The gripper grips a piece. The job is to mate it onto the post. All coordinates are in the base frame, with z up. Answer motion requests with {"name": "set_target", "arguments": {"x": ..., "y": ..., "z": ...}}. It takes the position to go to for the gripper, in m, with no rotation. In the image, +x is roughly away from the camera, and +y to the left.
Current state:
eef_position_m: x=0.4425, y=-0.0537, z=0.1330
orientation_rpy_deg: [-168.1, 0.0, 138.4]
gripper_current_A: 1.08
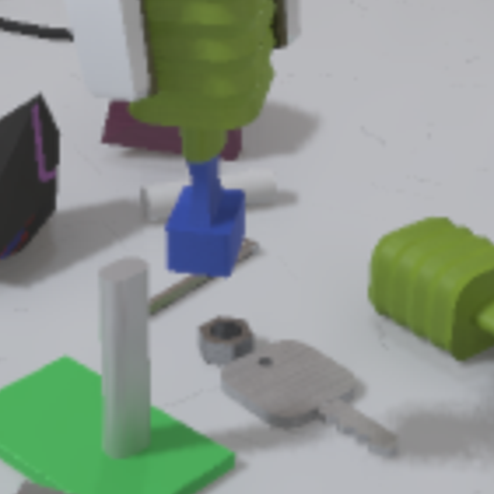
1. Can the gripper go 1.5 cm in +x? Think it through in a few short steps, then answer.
Now at x=0.4425, y=-0.0537, z=0.1330
Move by x=0.0150, y=0.0000, z=0.0000
x: 0.4425 + 0.0150 = 0.4575
y: -0.0537 + 0.0000 = -0.0537
z: 0.1330 + 0.0000 = 0.1330
Final answer: {"name": "set_target", "arguments": {"x": 0.4575, "y": -0.0537, "z": 0.1330}}
